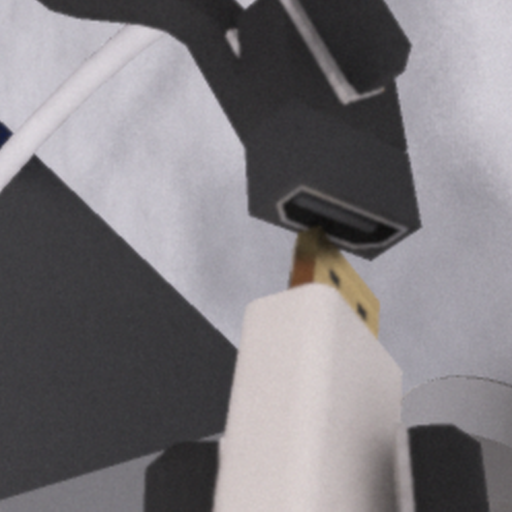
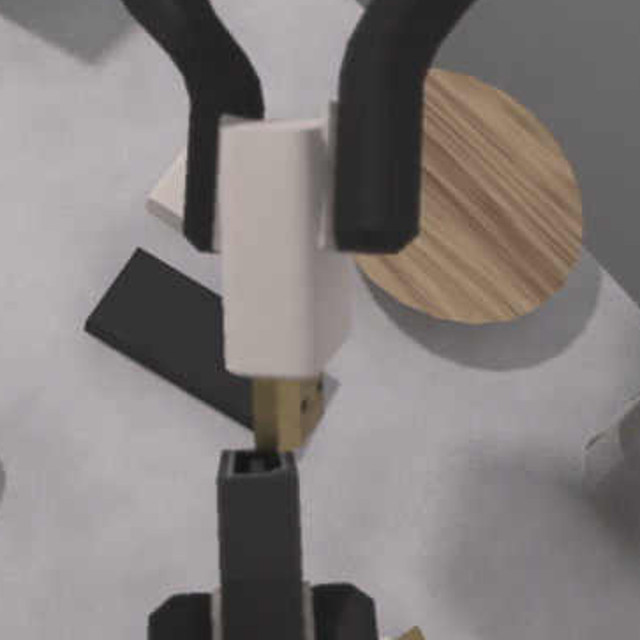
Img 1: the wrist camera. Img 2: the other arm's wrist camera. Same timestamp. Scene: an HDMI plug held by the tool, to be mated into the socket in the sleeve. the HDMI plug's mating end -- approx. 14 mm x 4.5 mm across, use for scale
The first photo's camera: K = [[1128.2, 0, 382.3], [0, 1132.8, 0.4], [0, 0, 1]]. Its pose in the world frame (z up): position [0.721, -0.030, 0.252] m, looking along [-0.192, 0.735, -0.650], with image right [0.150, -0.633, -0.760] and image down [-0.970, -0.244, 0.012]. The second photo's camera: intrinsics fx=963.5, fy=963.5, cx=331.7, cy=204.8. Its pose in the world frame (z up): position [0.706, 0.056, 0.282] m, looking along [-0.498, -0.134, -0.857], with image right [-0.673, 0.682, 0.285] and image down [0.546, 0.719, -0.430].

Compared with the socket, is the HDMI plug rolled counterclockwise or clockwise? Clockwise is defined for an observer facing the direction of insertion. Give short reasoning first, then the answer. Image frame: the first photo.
Across its leading end, its midline runs from (314, 273) to (350, 263)
Matched to the socket, that would run from (319, 277) to (346, 259)
So it's rolled about 20° clockwise
So: Clockwise

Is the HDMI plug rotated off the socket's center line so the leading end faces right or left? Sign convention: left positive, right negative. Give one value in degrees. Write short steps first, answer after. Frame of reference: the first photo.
Leading end at (332, 268)
20 mm back along its center line: (316, 437)
If it were straight, that would be at (353, 451)
The difference has a component of 34.6 px left
At about 10.42 px/mm, that's 34.6 / 10.42 = 3.3 mm
Its back end leans asin(3.3 / 20) = 9° that way, so its leading end points right
So: -9

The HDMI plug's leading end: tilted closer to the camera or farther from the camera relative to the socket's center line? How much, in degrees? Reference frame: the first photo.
9° farther

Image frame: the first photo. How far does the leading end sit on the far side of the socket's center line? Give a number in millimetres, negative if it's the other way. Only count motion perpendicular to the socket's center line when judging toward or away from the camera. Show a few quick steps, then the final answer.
The first photo: leading end at (332, 268), socket at (337, 221)
The second photo: leading end at (293, 430), socket at (257, 461)
Let g be the gap along the axis, d the offset away from the first photo's camera, and s the offset to the right in the first photo
s ≈ -1.1 mm
In the first photo it looks 4.9 mm out along the axis: 0.85 g + 0.53 d = 4.9
In the second photo it looks 4.2 mm across the axis (right is positive): 0.7 d - 0.71 s = 4.2
Solving: g = 2.7 mm, d = 4.9 mm
So: 4.9
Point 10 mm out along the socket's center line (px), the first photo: (347, 306)
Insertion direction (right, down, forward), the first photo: [-0.13, -0.73, 0.67]
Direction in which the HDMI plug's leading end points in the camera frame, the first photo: [0.04, -0.62, 0.78]
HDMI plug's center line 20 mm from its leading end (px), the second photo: (289, 257)
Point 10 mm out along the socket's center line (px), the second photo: (253, 369)
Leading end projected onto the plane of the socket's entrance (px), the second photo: (294, 455)
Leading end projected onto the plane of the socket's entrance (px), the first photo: (330, 246)
